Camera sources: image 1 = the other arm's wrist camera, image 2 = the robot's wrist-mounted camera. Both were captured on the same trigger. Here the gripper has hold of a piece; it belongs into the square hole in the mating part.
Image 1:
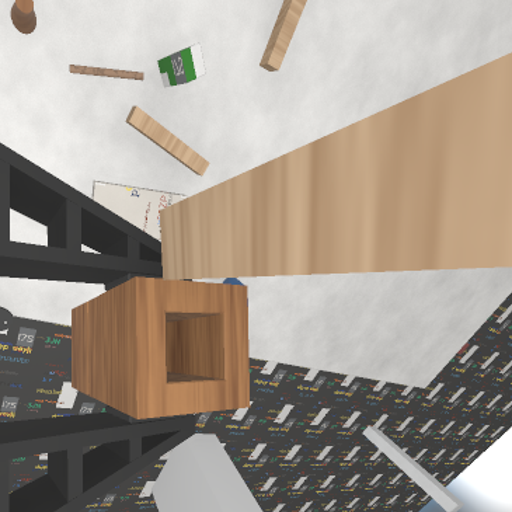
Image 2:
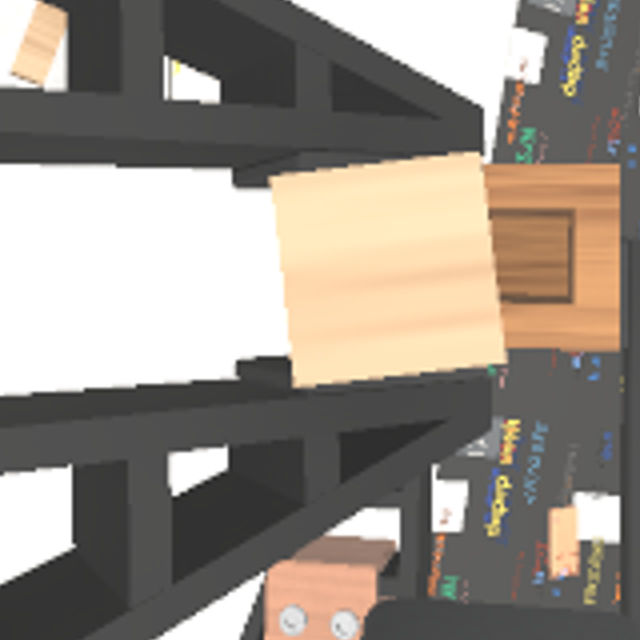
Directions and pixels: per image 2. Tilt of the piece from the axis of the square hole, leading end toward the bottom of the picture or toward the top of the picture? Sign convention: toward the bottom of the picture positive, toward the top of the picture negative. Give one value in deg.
1
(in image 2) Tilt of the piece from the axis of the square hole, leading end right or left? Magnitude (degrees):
left, 10°
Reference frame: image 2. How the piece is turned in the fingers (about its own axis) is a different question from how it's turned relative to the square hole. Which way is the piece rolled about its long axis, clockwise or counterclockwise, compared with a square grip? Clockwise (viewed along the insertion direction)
counterclockwise
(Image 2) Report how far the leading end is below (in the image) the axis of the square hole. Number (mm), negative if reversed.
2
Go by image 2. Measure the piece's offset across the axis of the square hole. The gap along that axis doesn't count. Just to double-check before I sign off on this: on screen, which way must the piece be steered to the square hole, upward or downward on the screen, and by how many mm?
Upward, 2 mm
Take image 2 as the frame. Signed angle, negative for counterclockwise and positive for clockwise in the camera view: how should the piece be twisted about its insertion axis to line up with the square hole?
8°
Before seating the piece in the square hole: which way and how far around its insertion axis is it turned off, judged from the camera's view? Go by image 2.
counterclockwise 8°
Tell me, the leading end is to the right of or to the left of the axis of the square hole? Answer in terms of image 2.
left
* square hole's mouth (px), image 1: (197, 346)
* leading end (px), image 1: (190, 245)
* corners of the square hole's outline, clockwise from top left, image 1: (166, 311), (224, 313), (225, 379), (167, 382)
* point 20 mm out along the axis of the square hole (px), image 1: (267, 345)
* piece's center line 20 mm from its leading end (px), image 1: (261, 230)
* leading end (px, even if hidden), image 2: (385, 269)
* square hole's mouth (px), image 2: (524, 255)
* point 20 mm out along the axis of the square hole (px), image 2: (521, 254)
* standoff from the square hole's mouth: 2 mm
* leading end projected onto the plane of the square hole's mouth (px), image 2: (387, 269)
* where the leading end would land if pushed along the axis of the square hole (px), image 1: (185, 247)
